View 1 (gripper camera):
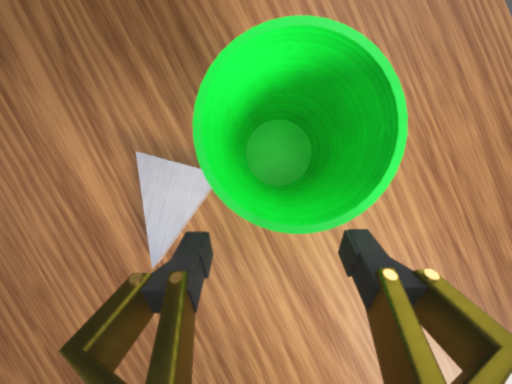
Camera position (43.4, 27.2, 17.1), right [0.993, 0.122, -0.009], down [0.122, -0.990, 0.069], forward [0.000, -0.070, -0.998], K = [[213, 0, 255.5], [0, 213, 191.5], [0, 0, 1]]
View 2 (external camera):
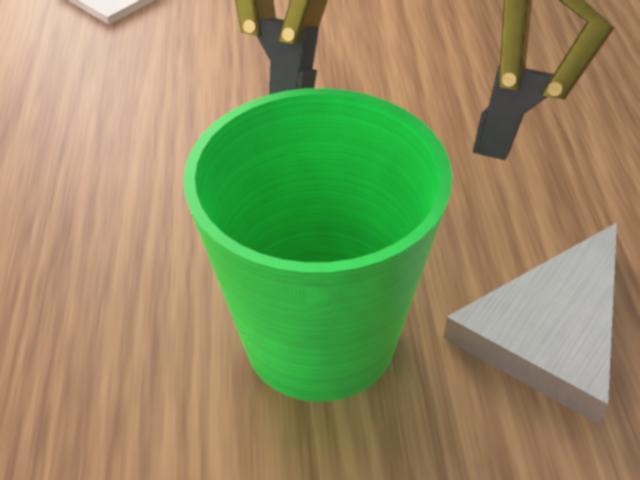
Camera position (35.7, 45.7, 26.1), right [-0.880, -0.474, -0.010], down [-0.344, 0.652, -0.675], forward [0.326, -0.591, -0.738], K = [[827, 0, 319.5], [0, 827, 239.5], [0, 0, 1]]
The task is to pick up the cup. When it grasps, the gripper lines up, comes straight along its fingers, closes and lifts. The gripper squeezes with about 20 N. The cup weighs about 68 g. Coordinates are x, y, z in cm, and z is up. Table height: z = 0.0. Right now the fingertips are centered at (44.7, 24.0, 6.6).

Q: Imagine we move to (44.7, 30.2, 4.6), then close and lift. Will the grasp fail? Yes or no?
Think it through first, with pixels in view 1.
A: Open fingertips: (230, 127) and (343, 125)
Their height above the table: 4.6 cm
Way in: a finger hits the cup at (212, 189).
Answer: Yes

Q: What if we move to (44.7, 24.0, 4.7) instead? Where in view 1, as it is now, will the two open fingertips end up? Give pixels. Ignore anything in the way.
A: (218, 233) and (328, 231)

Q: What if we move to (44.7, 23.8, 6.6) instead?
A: (210, 248) and (339, 246)

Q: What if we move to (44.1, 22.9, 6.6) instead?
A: (197, 263) and (325, 262)

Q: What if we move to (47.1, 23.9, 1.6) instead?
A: (258, 228) and (346, 226)

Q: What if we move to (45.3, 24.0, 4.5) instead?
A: (227, 233) and (336, 232)

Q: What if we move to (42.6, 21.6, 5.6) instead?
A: (172, 275) and (288, 273)

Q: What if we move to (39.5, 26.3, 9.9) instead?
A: (45, 189) and (236, 186)

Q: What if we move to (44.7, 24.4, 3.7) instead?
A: (222, 223) and (323, 221)
